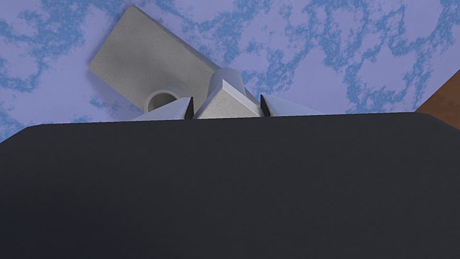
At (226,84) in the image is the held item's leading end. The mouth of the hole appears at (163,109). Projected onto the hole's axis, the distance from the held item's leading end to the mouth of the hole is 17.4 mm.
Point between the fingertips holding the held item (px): (227,112)
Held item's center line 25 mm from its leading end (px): (226,94)
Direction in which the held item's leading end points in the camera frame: [-0.01, -0.33, 0.94]
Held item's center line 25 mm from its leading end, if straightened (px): (223,88)
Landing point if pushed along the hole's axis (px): (227,81)
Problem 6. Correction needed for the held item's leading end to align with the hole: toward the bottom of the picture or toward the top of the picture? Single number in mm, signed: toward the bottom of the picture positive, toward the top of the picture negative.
18.2
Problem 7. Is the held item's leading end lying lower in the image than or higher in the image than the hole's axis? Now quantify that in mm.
Higher, 18.2 mm
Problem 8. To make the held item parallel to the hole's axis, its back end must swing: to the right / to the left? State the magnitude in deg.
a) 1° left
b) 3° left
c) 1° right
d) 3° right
b
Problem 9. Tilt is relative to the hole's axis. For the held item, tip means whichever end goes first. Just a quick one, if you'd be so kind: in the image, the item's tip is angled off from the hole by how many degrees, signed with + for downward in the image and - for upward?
-6°
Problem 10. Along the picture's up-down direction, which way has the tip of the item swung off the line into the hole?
Upward
